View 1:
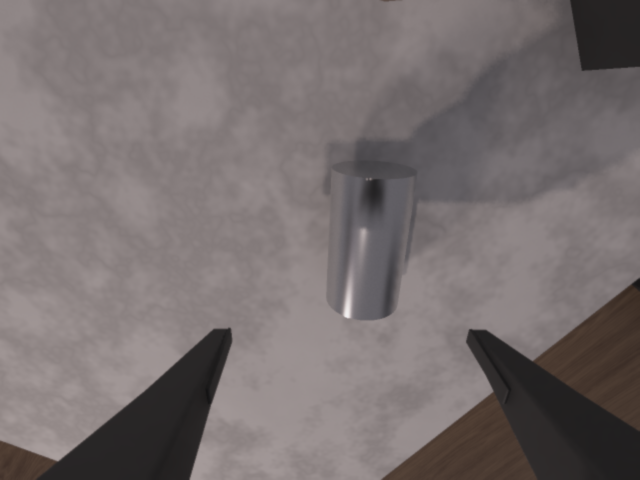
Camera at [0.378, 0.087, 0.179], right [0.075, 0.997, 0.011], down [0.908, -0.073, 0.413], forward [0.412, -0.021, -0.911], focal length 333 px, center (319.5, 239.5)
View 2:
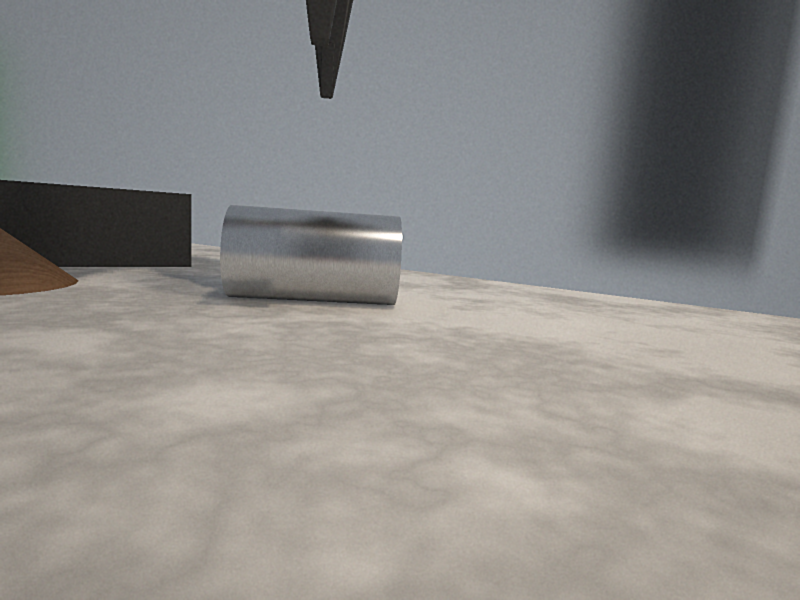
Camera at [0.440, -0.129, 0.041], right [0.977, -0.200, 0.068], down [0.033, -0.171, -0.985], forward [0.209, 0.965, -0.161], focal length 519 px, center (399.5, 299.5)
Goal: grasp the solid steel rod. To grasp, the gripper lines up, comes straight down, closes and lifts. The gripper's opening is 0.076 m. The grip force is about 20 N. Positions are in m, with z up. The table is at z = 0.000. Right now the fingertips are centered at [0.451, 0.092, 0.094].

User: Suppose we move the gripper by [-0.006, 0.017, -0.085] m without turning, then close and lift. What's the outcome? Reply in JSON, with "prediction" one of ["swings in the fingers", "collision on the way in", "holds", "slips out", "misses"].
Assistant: {"prediction": "holds"}
